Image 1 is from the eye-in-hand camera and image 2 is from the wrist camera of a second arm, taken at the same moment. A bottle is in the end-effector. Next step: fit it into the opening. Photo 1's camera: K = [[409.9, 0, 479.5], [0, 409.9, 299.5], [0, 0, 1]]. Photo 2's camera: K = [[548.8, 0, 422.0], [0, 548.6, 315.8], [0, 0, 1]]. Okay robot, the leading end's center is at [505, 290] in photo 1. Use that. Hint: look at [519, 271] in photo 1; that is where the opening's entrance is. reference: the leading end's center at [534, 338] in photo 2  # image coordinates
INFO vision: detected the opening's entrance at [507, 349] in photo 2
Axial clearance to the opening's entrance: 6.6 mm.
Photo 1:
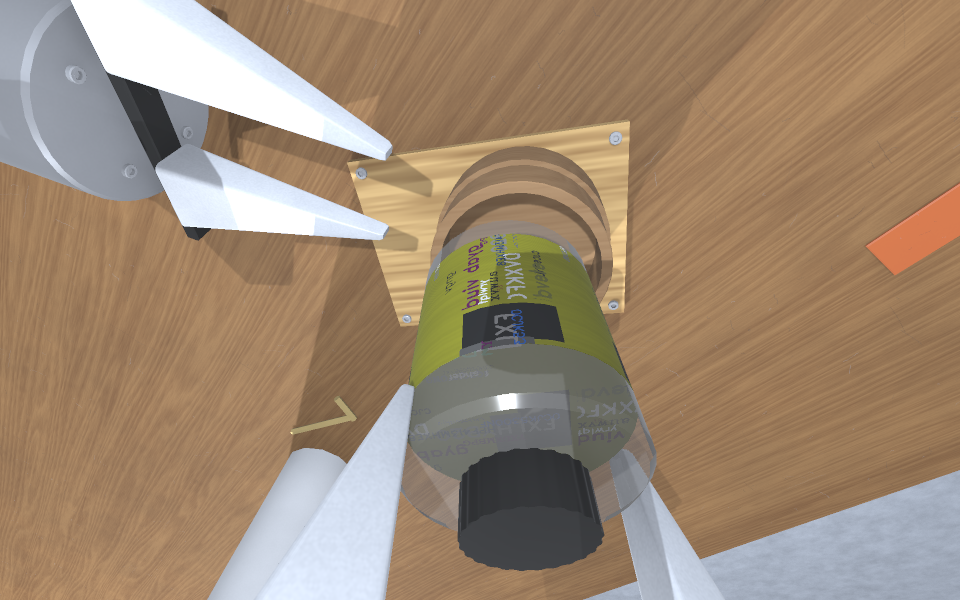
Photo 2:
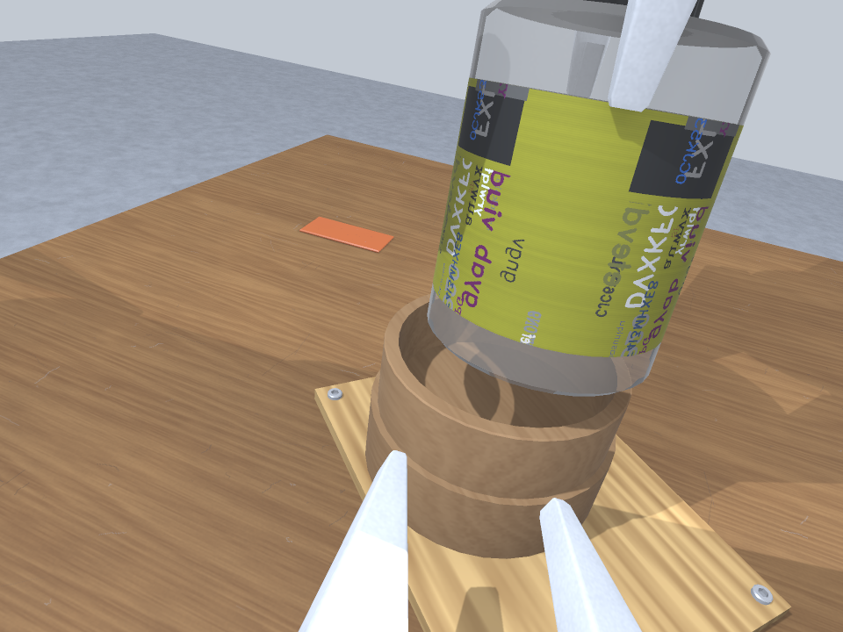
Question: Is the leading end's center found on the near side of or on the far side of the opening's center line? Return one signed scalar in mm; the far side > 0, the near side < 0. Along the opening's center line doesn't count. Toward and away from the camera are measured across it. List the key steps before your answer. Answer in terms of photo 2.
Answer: Photo 2: leading end at [534, 338], opening at [507, 349]
Photo 1: leading end at [505, 290], opening at [519, 271]
Let g be the gap along the axis, d the offset away from photo 2's camera, and s the offset to the right in photo 2
s ≈ 6.4 mm
In photo 2 it looks 4.9 mm out along the axis: 0.83 g + 0.56 d - 0.01 s = 4.9
In photo 1 it looks -4.4 mm across the axis (right is positive): 0.83 d - 0.55 s = -4.4
Solving: g = 6.7 mm, d = -1.1 mm
So: -1.1
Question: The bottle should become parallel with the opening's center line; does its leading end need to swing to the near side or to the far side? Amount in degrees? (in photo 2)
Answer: Far side, 8°
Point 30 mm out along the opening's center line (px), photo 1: [515, 316]
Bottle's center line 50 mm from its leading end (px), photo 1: [516, 394]
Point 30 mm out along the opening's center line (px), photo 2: [532, 254]
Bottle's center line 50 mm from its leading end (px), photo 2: [585, 151]
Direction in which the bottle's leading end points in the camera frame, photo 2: [-0.16, 0.90, 0.41]
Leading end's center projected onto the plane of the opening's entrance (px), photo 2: [529, 358]
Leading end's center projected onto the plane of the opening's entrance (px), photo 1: [507, 281]
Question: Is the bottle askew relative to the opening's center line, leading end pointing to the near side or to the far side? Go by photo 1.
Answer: Near side
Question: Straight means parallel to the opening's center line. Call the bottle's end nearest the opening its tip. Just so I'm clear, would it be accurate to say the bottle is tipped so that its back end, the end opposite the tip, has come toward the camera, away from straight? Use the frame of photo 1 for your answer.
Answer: No
